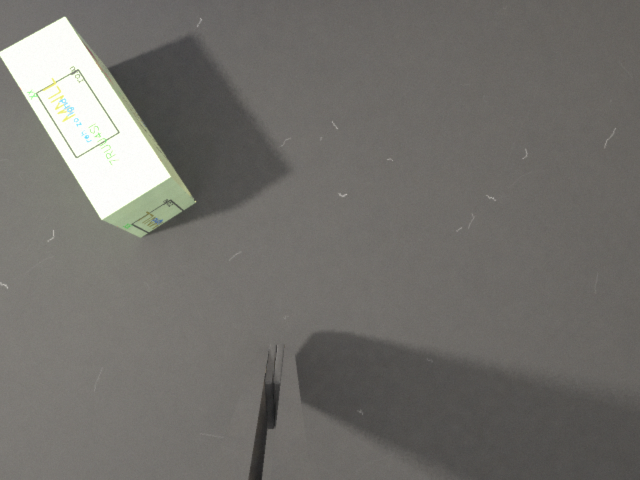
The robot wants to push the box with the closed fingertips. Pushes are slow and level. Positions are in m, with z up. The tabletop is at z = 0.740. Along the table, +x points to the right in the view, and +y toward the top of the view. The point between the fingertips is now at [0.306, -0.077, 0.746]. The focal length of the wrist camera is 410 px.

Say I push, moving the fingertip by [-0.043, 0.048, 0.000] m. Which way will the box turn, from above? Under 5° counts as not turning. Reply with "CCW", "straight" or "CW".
straight
